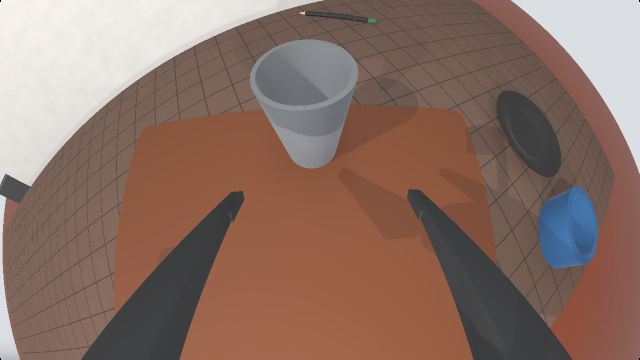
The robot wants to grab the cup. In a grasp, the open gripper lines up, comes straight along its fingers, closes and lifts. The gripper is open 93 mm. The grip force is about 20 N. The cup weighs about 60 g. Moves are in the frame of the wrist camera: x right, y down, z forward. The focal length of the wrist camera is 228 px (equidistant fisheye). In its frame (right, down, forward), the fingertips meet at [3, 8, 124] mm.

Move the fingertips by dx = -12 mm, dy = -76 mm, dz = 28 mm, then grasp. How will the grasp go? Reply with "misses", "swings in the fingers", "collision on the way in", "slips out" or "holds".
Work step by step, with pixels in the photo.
Open fingertips: [244, 88] and [372, 84]
Their height above the table: 79 mm
Way in: clear.
The fingers overlap it by 36 mm from their tips.
Width at the pads: 65 mm
Once gripped, the pads press on it about 10° from head-on.
Weight: about 60 g
Center of mass: [308, 117]
The pads can hold that.
Answer: holds

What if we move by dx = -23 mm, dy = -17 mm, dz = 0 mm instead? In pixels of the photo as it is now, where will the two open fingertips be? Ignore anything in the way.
[208, 165] and [367, 162]

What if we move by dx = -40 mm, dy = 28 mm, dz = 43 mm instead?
[216, 225] and [332, 228]
